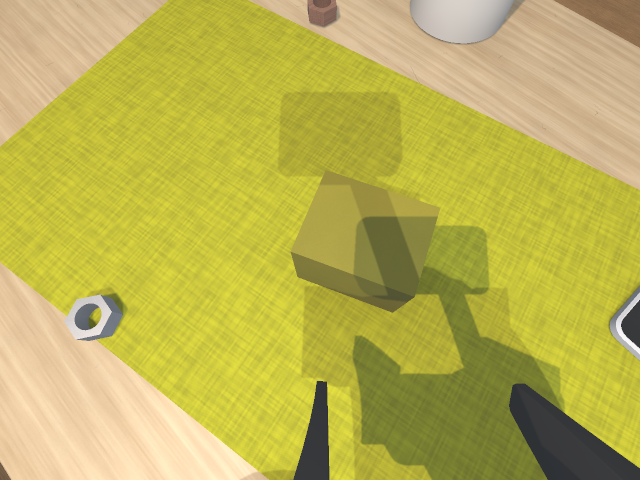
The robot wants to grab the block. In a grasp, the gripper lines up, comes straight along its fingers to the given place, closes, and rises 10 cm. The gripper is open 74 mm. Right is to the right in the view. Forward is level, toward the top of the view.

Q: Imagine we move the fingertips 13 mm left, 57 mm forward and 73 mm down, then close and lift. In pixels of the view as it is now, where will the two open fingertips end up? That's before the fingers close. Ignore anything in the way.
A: (305, 290) and (417, 291)

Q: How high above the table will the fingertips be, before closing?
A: 10 mm

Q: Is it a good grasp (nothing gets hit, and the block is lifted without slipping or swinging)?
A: No

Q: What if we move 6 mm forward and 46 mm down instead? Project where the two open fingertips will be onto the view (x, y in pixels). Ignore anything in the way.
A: (325, 373) and (463, 375)

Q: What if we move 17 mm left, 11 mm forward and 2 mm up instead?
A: (284, 363) and (465, 365)

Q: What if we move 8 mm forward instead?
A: (326, 370) and (506, 373)

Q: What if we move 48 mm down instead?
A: (325, 385) and (463, 387)
